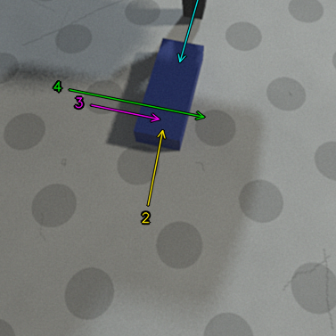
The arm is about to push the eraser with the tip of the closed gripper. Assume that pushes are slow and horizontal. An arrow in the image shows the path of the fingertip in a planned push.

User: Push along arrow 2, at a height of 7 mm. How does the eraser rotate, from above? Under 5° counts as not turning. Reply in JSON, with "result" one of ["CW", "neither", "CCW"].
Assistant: {"result": "neither"}
